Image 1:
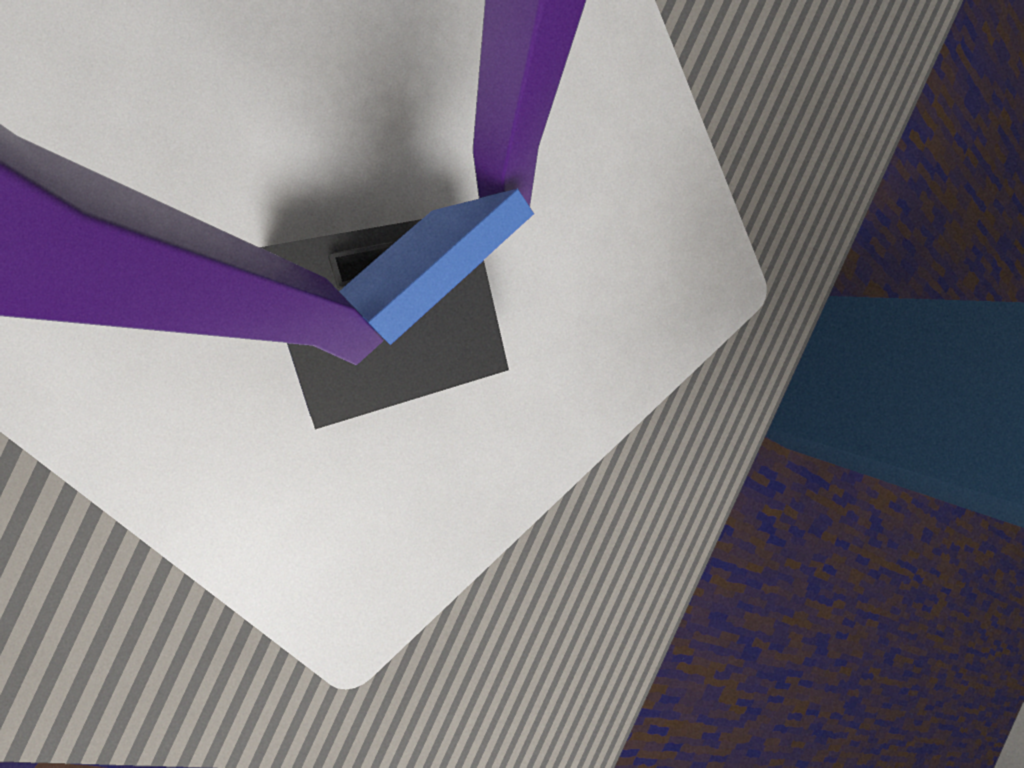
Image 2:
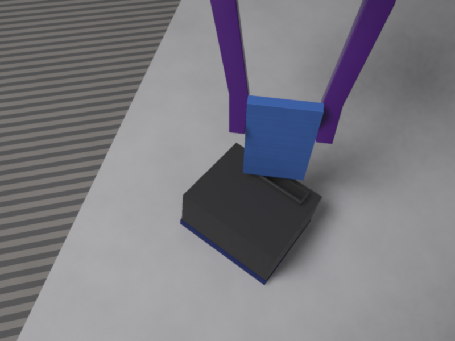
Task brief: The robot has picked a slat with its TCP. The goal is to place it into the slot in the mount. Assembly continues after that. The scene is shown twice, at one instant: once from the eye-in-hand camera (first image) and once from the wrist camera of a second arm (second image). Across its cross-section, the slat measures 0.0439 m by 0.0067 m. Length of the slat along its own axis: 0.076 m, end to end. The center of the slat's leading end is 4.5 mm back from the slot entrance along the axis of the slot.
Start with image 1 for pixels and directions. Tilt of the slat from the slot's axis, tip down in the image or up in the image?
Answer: up

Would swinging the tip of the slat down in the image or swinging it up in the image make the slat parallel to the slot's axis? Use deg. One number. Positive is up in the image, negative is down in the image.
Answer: -7.8

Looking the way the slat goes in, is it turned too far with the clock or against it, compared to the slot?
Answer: Against it

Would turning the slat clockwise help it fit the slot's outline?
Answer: Yes.

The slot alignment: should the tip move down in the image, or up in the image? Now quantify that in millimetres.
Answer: 1.3 mm up

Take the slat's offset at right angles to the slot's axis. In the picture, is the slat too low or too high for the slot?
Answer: It's too low in the picture.

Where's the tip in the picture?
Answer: (392, 258)

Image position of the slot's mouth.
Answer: (402, 257)

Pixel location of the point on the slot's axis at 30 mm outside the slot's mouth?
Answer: (421, 245)

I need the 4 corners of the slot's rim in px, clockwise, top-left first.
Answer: (334, 257), (457, 233), (463, 256), (342, 282)

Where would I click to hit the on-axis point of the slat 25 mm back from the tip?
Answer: (406, 260)

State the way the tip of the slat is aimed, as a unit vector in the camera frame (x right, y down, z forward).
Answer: [-0.39, -0.24, 0.89]

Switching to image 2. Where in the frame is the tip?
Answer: (273, 172)

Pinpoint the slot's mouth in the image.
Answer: (277, 179)

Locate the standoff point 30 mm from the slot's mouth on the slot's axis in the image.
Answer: (286, 154)

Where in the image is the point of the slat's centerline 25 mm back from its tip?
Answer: (276, 153)

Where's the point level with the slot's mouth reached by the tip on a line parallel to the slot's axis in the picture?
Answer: (272, 176)

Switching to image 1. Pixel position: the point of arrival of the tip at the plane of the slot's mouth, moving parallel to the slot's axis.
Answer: (390, 259)
